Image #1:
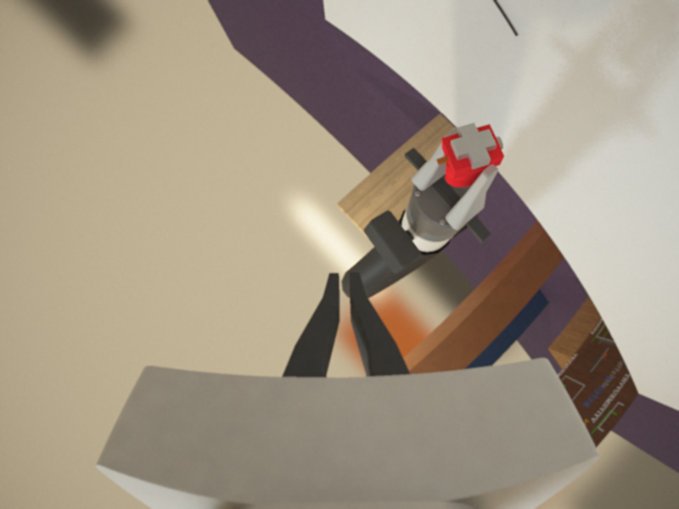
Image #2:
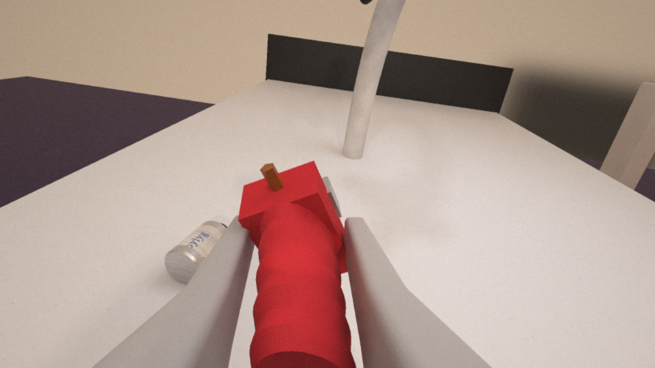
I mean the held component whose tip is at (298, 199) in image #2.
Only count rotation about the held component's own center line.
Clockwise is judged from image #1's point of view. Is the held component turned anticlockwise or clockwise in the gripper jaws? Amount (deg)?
23° clockwise
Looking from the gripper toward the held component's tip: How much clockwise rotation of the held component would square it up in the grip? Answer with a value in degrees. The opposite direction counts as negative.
23
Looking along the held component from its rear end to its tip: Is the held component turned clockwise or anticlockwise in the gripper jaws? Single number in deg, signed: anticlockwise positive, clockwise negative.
23
